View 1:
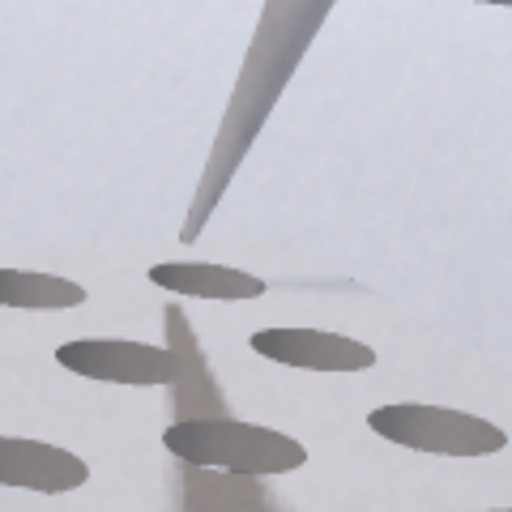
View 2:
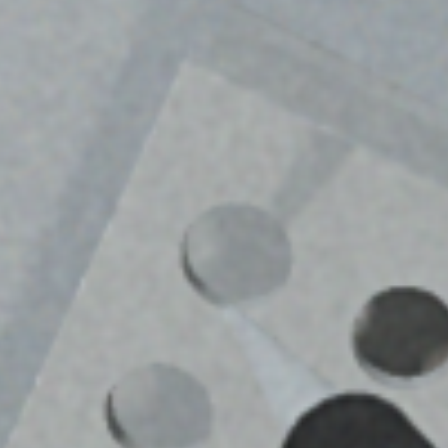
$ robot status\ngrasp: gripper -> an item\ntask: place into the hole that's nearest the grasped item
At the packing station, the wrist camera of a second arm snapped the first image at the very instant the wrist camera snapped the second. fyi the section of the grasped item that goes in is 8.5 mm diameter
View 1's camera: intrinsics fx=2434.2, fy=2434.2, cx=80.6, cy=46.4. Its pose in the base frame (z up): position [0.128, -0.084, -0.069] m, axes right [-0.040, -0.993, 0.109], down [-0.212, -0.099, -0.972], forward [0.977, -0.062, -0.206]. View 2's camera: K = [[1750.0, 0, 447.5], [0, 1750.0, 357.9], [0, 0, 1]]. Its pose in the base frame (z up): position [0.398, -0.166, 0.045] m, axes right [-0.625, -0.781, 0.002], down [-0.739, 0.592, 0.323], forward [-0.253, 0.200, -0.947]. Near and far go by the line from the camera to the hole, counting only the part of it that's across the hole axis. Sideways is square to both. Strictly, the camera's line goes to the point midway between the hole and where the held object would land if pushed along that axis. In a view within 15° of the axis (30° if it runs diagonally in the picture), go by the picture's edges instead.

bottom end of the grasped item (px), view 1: (186, 240)
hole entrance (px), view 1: (206, 280)
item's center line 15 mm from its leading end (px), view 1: (243, 119)
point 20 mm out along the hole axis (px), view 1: (230, 96)
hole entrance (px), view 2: (236, 257)
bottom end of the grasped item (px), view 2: (231, 312)
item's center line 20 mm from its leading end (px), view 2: (278, 371)
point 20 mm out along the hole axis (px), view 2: (214, 310)
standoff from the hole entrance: 5.2 mm
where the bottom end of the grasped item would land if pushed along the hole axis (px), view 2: (237, 298)
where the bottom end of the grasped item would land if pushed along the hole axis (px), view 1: (180, 288)
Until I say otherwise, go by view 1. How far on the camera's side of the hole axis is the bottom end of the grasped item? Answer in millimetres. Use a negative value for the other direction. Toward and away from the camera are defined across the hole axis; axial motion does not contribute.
4.1
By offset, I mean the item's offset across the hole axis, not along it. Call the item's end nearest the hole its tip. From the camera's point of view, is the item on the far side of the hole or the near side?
The near side
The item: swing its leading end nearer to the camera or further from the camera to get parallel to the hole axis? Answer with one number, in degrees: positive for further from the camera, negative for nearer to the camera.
-11.5
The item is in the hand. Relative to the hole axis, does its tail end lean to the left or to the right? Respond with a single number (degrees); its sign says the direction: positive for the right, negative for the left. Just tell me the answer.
16.3
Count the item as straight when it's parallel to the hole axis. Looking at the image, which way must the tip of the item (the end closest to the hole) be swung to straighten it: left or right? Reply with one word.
right
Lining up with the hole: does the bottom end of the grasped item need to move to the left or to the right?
right
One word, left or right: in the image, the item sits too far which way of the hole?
left
